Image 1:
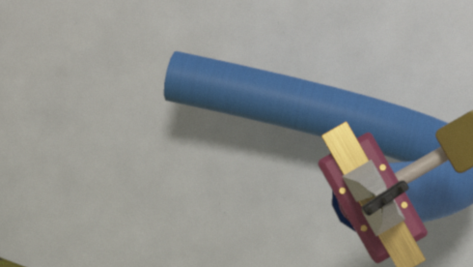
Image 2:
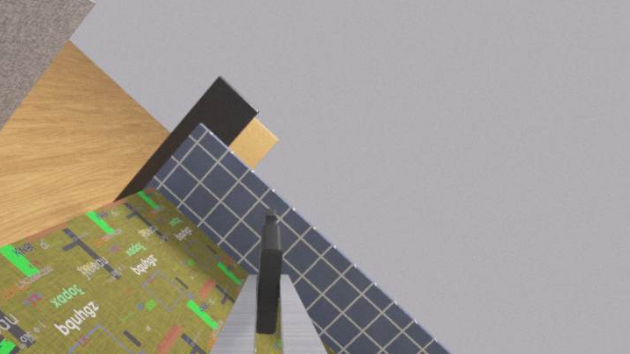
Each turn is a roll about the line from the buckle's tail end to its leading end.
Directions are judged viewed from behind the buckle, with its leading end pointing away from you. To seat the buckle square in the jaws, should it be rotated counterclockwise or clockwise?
Counterclockwise
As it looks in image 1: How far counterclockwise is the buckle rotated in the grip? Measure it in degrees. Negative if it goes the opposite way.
4
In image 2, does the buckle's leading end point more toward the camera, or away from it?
Away
